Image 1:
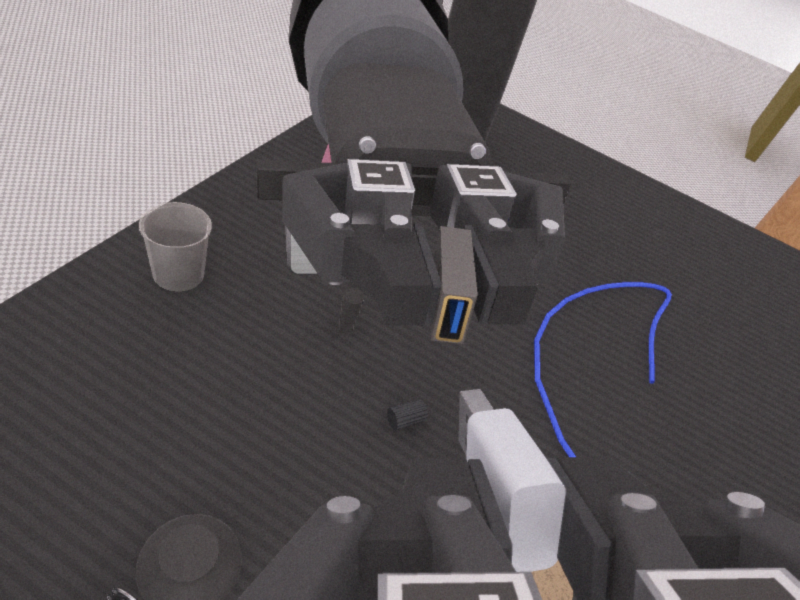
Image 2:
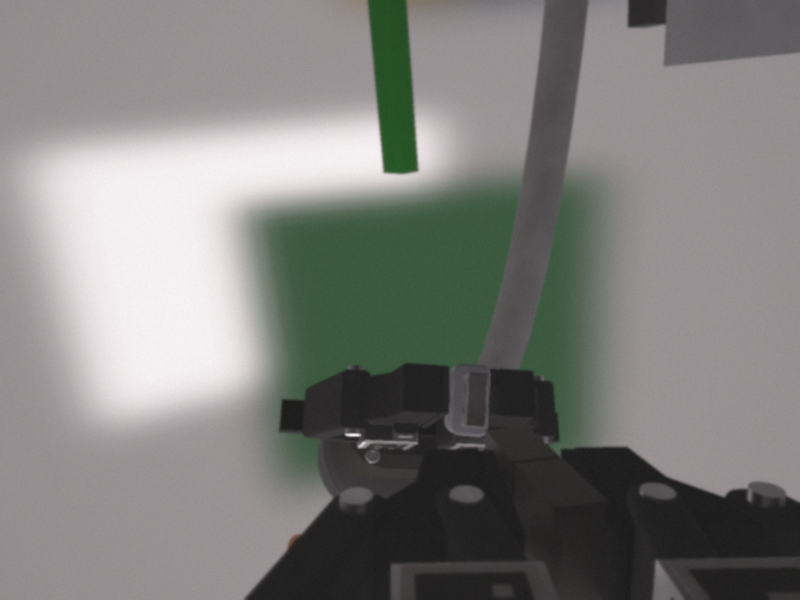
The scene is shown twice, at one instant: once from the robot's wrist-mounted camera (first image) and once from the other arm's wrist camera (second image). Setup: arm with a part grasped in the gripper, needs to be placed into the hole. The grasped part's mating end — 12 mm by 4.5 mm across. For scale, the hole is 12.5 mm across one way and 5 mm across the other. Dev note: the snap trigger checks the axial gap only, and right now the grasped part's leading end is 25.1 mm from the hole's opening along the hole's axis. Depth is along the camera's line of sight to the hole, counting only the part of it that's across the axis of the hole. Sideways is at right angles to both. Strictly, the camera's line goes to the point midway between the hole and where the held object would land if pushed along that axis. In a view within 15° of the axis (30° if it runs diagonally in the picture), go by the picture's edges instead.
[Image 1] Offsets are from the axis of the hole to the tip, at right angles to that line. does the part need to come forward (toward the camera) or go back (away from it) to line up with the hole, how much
forward, 4 mm
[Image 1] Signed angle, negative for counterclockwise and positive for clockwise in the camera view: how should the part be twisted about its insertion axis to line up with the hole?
7°
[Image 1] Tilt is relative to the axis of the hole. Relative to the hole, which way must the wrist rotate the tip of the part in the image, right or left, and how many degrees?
Right, 15 degrees
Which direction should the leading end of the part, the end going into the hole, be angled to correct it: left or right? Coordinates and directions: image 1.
right
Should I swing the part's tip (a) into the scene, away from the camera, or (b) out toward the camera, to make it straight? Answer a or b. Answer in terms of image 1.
b
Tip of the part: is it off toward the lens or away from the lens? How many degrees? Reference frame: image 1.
Away from the lens, 17°
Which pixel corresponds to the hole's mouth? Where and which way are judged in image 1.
[453, 319]
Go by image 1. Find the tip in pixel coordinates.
[469, 415]
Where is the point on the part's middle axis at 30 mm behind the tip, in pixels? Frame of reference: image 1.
[526, 512]
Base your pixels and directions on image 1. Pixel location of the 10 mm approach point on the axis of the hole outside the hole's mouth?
[455, 349]
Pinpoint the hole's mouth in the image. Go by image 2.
[504, 467]
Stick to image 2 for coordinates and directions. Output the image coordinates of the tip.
[476, 400]
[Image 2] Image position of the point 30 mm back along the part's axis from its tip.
[463, 399]
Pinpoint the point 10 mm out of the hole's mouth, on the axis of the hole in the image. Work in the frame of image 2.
[486, 444]
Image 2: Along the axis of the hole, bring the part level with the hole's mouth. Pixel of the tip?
[521, 446]
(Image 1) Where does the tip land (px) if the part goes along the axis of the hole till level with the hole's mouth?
[463, 332]
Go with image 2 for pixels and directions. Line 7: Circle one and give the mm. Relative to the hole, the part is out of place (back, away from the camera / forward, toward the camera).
Forward, toward the camera, 1 mm
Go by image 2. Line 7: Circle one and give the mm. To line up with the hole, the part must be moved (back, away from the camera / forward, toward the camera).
Back, away from the camera, 1 mm
